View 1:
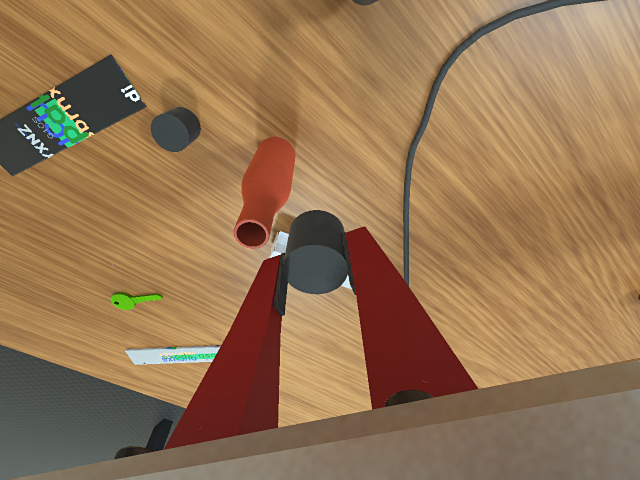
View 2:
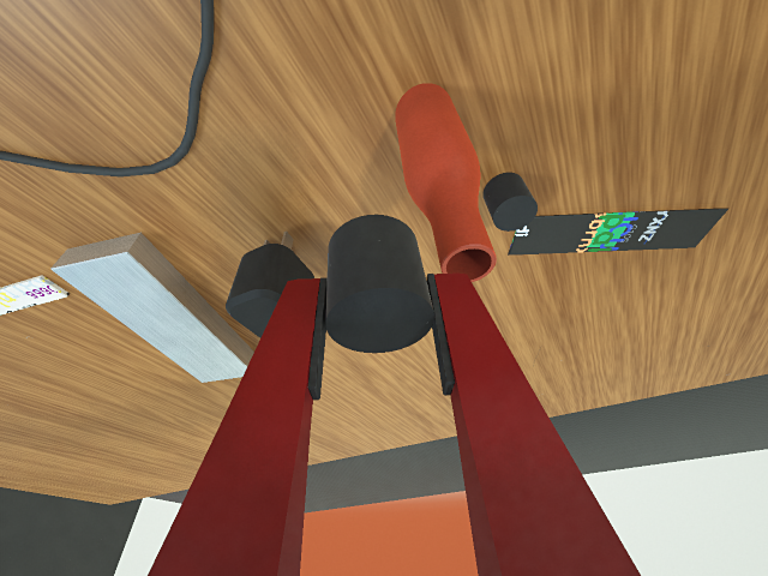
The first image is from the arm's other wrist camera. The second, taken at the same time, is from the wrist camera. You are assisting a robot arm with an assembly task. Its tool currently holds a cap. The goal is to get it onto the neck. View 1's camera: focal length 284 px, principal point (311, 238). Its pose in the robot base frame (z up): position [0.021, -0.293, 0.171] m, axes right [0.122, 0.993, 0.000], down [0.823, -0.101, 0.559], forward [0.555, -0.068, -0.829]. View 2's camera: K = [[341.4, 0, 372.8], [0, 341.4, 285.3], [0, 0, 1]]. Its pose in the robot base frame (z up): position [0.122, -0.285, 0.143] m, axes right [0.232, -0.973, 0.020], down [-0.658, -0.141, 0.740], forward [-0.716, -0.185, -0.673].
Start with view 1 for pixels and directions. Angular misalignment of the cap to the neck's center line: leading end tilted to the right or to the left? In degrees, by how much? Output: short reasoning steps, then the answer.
Leading end at (316, 233)
10 mm back along its center line: (316, 251)
If it were straight, that would be at (317, 250)
The difference has a component of 1.2 px to the left
At about 3.14 px/mm, that's 1.2 / 3.14 = 0.4 mm
Its back end leans asin(0.4 / 10) = 2° that way, so its leading end points to the right
=> 2° right
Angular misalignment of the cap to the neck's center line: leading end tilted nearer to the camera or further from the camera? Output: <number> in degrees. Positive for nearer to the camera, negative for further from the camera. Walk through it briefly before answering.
Leading end at (316, 233)
10 mm back along its center line: (316, 251)
If it were straight, that would be at (317, 250)
The difference has a component of 0.7 px further from the camera
At about 2.57 px/mm, that's 0.7 / 2.57 = 0.3 mm
Its back end leans asin(0.3 / 10) = 2° that way, so its leading end points nearer to the camera
=> 2
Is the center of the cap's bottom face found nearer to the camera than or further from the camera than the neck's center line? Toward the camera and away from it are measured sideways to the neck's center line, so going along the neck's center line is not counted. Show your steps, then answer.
View 1: leading end at (316, 233), neck at (251, 234)
View 2: leading end at (372, 250), neck at (468, 265)
Let g be the gap along the axis, d the offset away from view 1's camera, and s the offset to the right in view 1
s ≈ 22.5 mm
In view 1 it looks -7.0 mm out along the axis: 0.58 g + 0.8 d - 0.16 s = -7.0
In view 2 it looks -8.8 mm out along the axis: 0.73 g - 0.41 d - 0.55 s = -8.8
Solving: g = 1.8 mm, d = -5.5 mm
=> Nearer
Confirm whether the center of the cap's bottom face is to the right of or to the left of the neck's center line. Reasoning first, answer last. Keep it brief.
Leading end at (316, 233), neck at (251, 234)
Gap along the axis ≈ 1.7 mm
Pushed straight on, it lands at (316, 231)
Its miss has a component of 64.3 px to the right
Scale that way ≈ 2.86 px/mm
Offset = 64.3 / 2.86 = 22.5 mm
=> Right
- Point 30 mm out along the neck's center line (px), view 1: (231, 296)
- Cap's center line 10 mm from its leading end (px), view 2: (376, 284)
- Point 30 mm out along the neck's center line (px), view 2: (504, 387)
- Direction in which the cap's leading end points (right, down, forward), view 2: [-0.07, -0.74, 0.67]
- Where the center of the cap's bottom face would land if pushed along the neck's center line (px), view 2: (372, 245)
